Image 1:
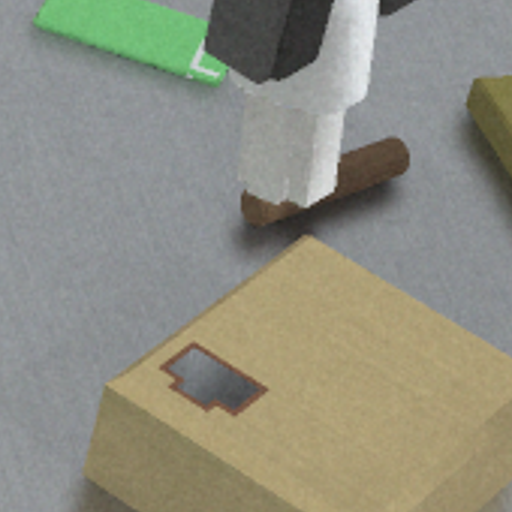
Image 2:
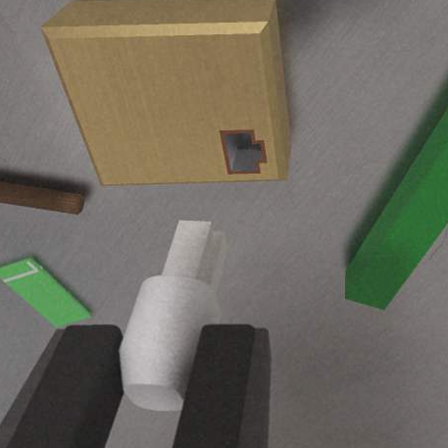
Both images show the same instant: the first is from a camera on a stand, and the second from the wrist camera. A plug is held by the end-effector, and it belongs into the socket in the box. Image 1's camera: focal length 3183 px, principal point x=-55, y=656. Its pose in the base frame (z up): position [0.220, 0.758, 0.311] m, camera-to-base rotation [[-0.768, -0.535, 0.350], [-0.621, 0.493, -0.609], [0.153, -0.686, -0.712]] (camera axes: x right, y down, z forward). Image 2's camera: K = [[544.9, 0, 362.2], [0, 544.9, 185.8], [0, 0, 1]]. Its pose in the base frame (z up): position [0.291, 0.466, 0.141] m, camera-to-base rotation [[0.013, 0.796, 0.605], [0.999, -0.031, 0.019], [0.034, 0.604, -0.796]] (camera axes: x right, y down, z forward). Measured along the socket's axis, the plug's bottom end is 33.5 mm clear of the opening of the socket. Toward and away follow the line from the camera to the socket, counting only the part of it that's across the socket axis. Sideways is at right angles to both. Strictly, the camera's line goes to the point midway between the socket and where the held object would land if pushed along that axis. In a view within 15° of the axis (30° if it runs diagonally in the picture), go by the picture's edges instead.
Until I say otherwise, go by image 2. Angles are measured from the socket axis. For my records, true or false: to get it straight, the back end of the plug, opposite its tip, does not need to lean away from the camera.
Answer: True
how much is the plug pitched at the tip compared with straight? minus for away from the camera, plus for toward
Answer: +12°
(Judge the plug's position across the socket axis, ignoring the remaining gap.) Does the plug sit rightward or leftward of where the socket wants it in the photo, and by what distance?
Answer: Leftward, 3.6 mm
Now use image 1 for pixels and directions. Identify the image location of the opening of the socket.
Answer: x=213, y=378
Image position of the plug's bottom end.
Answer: x=285, y=186
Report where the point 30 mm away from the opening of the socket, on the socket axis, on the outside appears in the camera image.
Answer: x=260, y=214
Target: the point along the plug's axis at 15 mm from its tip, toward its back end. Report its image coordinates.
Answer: x=297, y=86
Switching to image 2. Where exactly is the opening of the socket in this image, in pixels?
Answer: x=240, y=152
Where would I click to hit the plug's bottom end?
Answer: x=200, y=236
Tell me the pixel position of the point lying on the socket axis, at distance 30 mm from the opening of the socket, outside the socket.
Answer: x=220, y=228
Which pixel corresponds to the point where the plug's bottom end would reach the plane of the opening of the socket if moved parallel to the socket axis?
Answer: x=226, y=150
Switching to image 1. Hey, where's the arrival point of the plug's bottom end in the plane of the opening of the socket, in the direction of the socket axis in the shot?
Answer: x=232, y=370
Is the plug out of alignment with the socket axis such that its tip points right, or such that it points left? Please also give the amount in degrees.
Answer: Right, 9 deg
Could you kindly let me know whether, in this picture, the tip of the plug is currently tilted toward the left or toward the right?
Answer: The tip is tilted toward the right.
